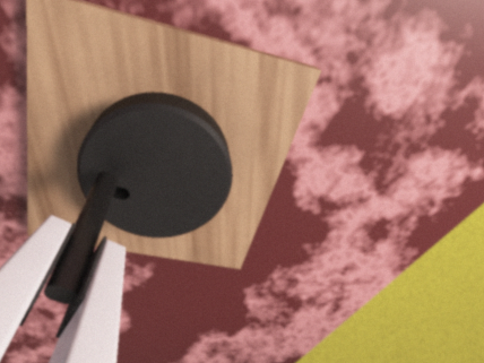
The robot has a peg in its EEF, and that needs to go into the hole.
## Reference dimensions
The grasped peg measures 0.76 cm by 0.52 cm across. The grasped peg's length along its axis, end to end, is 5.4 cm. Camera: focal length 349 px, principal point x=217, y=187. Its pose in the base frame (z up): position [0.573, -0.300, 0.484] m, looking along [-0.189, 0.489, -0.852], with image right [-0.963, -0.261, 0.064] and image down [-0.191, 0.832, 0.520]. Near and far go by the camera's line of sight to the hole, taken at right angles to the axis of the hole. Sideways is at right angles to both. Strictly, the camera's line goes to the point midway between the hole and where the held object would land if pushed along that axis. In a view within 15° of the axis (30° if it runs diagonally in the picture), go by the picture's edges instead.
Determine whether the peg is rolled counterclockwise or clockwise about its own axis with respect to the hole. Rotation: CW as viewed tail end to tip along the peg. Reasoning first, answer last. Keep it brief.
Across its tip, its midline runs from x=97, y=174 to x=117, y=183
Matched to the hole, that would run from x=97, y=177 to x=118, y=181
So it's rolled about 18° clockwise
So: Clockwise
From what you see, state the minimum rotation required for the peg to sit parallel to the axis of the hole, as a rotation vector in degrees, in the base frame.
[0, 0, 0]
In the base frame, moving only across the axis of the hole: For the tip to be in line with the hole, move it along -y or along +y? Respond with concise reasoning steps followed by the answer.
Move right ≈ 5.5 mm, along [-0.99, 0.17, 0.00]
Move farther from the camera ≈ 6.7 mm, along [0.17, 0.99, 0.00]
y: 5.5 × 0.17 + 6.7 × 0.99 = 7.6 mm
So: +y
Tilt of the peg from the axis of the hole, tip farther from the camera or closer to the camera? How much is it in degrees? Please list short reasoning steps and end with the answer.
If it were straight, the peg would be seen about 32° from end-on
It's seen about 32° from end-on
Its tail end leans 32 - 32 = 0°
So: 0°
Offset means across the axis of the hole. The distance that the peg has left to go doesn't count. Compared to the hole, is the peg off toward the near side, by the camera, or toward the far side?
Toward the near side, 6.7 mm.
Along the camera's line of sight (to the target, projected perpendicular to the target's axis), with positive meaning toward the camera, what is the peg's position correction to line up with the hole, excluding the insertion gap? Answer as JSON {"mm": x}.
{"mm": -6.7}
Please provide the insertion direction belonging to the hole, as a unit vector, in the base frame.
[0.00, 0.00, -1.00]
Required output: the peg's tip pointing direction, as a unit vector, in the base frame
[0.00, 0.00, -1.00]
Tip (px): x=107, y=179
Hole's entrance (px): x=118, y=193
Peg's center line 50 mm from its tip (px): x=65, y=283
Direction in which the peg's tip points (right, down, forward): [-0.06, -0.52, 0.85]
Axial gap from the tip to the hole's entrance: 3.6 mm
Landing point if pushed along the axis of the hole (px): x=109, y=174
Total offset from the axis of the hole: 8.7 mm
